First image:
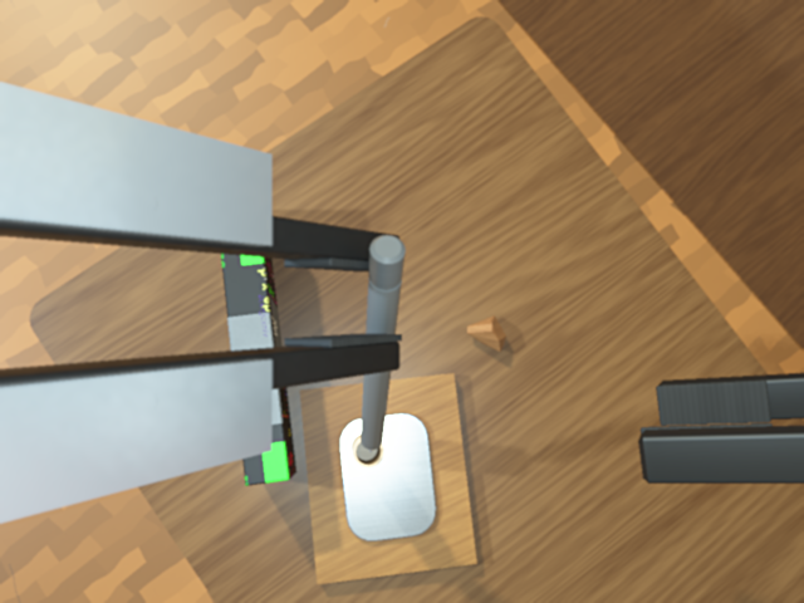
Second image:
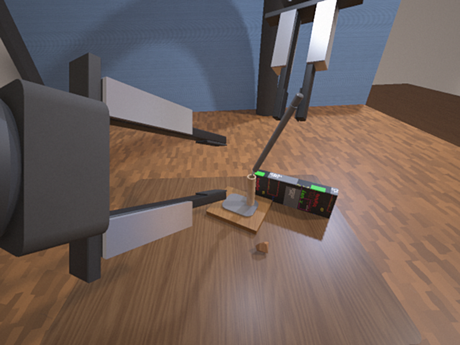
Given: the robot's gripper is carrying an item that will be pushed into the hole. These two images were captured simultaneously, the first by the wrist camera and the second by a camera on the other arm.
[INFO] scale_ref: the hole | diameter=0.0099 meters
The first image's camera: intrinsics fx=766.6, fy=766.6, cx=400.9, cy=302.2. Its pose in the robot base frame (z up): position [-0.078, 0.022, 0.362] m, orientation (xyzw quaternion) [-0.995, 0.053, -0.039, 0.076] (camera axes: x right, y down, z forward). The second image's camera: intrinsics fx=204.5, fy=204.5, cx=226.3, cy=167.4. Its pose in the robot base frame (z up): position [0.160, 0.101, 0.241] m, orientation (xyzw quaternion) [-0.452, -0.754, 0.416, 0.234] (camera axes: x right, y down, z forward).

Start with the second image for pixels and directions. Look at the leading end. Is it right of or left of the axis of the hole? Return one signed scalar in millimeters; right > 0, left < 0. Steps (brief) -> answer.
Leading end at (251, 175), hole at (251, 176)
Gap along the axis ≈ 3.4 mm
Pushed straight in, it lands at (251, 177)
Its miss has a component of 0.1 px right
Scale that way ≈ 0.68 px/mm
Offset = 0.1 / 0.68 = 0.1 mm
So: 0.1
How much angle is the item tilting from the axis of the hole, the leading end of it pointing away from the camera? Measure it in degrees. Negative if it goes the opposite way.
11
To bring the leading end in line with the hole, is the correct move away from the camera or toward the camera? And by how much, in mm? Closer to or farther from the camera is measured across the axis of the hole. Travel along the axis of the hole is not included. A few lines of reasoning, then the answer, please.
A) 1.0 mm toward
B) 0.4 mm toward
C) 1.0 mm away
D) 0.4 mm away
Leading end at (251, 175), hole at (251, 176)
Gap along the axis ≈ 3.4 mm
Pushed straight in, it lands at (251, 177)
Its miss has a component of 0.4 px toward the camera
Scale that way ≈ 0.39 px/mm
Offset = 0.4 / 0.39 = 1.0 mm
So: C
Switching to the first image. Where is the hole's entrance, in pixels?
(368, 451)
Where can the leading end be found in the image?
(370, 450)
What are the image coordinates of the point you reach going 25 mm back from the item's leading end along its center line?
(373, 424)
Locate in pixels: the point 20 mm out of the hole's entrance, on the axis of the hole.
(370, 454)
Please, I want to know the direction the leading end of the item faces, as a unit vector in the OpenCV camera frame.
[-0.06, 0.53, 0.85]
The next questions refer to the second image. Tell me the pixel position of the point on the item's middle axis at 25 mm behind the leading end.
(258, 163)
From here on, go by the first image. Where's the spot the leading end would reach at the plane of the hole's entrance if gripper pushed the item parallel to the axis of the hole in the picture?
(370, 450)
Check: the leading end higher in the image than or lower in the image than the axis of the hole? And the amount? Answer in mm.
0.6 mm higher
